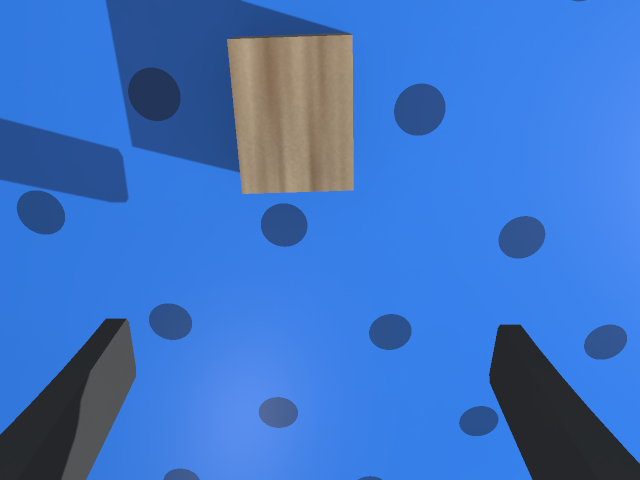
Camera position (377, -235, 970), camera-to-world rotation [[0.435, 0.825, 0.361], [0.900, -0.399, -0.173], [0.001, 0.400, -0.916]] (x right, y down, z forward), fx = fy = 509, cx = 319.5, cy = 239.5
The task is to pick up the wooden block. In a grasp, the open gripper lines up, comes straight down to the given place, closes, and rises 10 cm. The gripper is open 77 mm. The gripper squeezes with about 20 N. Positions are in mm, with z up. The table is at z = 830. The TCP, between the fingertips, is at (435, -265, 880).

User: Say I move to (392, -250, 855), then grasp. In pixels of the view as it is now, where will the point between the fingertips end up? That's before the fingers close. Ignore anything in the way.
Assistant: (287, 112)

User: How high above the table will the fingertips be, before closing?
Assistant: 25 mm

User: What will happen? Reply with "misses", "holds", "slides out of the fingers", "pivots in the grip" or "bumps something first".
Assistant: misses

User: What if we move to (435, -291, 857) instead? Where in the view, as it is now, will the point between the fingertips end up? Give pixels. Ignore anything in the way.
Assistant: (224, 334)

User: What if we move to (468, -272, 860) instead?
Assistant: (342, 404)

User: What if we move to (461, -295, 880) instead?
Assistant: (245, 472)

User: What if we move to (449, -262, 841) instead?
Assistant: (342, 301)

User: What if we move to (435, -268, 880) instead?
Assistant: (301, 353)

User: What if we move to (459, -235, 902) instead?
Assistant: (517, 459)

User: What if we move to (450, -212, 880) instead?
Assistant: (576, 307)

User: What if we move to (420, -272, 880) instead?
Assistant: (247, 305)
